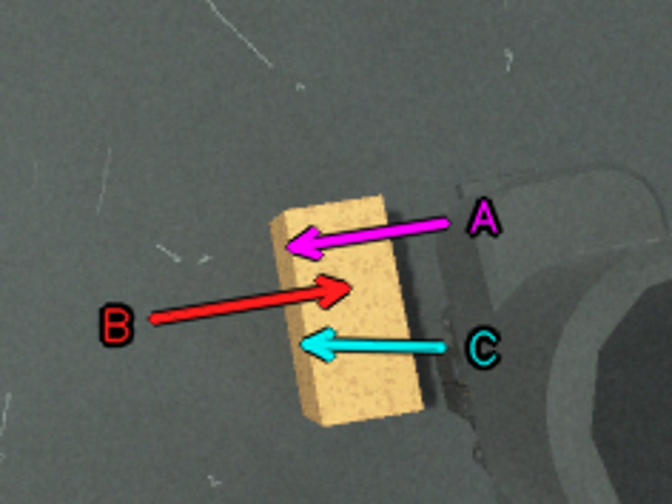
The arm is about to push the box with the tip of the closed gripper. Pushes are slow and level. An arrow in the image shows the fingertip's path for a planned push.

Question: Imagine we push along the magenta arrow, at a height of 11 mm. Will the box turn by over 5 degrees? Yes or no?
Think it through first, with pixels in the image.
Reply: The push goes from (444, 223) to (293, 247).
In the image, it goes mostly left.
The center of mass is at (340, 309). Projected to the push's height, it's at (335, 310).
The push's line passes above the center of mass.
Pushing left, above the center of mass, turns it counterclockwise.
Answer: Yes
